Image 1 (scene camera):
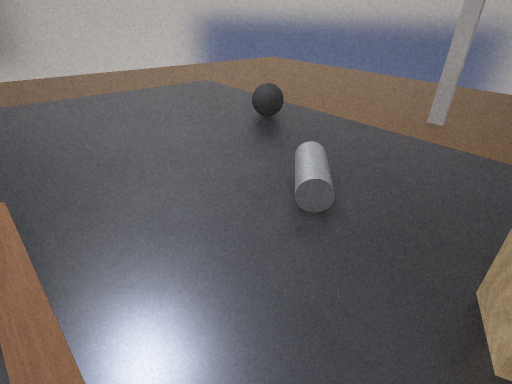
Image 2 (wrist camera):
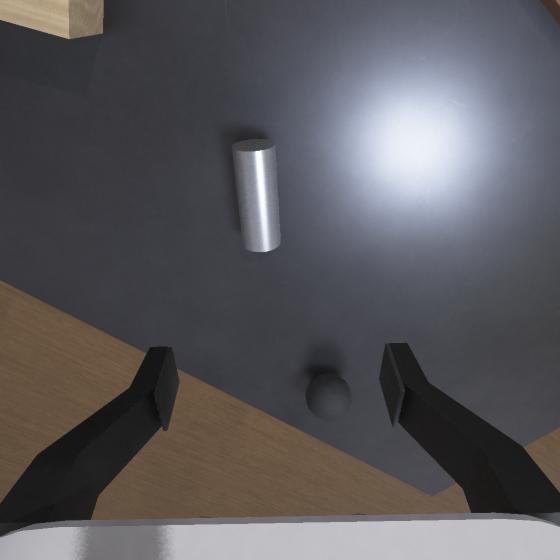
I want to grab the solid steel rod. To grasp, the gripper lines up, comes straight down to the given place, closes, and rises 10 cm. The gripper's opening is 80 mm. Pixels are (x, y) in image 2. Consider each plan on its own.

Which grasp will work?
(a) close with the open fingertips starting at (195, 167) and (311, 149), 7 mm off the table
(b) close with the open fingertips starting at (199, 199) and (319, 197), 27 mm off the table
(a)
